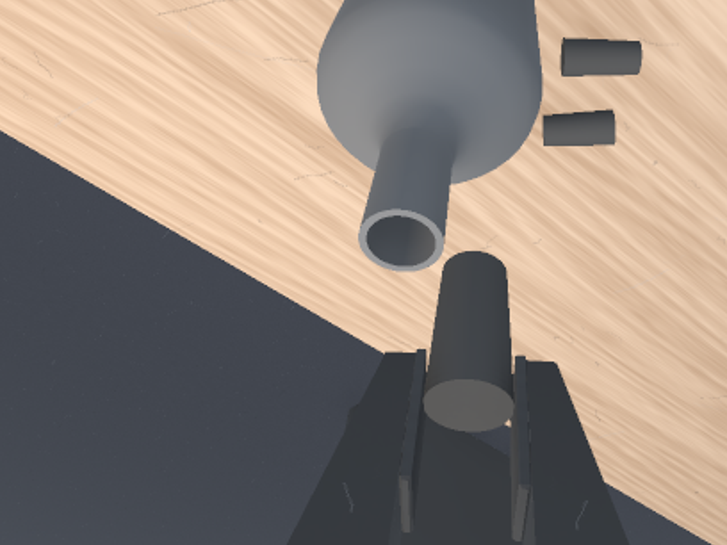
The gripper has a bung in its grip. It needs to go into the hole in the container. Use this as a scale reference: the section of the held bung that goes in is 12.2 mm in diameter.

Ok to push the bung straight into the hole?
No. Move the bung 14 mm to the left and 2 mm away from the viewer. Then slide it straight in.

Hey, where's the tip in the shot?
(474, 273)

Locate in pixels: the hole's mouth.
(401, 241)

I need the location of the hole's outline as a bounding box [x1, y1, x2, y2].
[366, 215, 435, 266]

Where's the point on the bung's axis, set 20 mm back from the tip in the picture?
(469, 375)

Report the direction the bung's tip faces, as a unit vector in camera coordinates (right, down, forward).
[0.07, -0.58, 0.81]

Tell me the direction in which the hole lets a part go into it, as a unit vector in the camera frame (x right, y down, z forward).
[0.07, -0.58, 0.81]

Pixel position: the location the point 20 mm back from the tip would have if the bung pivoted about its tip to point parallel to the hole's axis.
(469, 375)

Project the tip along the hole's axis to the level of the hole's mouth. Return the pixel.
(476, 242)
